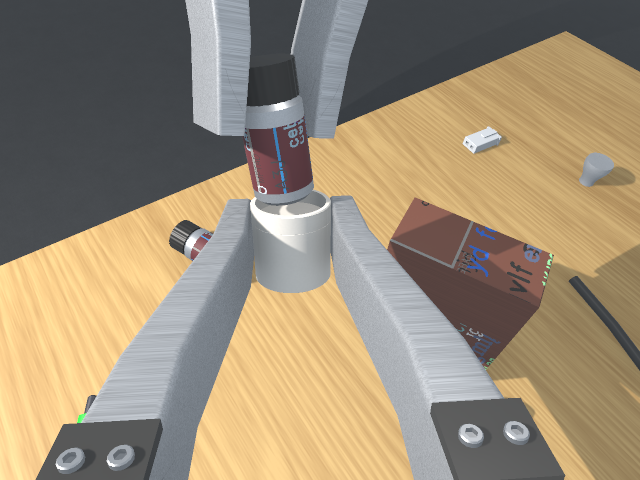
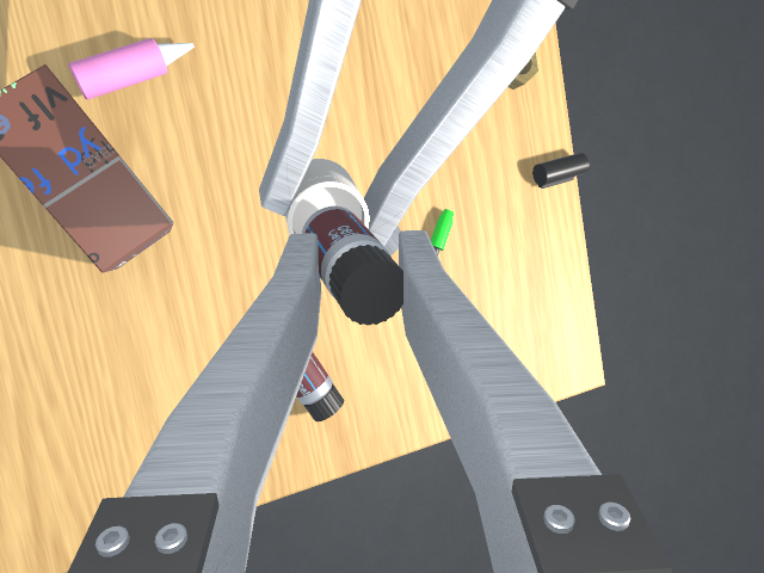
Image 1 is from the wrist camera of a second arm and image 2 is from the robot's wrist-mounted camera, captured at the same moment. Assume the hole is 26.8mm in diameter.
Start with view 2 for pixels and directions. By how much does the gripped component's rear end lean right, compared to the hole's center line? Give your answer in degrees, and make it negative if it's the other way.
+7
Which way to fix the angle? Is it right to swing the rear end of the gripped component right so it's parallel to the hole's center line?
No
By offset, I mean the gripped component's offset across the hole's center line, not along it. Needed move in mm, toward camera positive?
4 mm
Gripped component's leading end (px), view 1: [285, 194]
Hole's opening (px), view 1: [290, 201]
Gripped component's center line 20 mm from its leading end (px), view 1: [276, 144]
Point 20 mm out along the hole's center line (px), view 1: [288, 148]
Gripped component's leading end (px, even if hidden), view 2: [330, 233]
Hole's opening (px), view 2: [329, 222]
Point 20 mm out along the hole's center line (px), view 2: [337, 243]
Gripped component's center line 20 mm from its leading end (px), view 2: [346, 255]
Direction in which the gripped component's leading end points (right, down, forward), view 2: [-0.35, -0.44, 0.83]
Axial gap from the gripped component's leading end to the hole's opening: 1 mm
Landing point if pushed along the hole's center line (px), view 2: [329, 232]
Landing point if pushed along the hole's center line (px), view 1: [285, 197]
